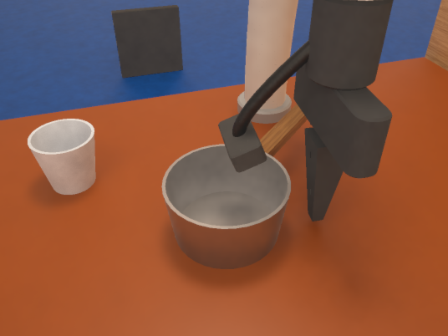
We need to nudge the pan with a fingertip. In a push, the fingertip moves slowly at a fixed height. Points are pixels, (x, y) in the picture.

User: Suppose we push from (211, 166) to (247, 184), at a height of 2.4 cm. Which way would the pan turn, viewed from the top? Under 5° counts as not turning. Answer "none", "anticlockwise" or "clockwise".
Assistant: clockwise
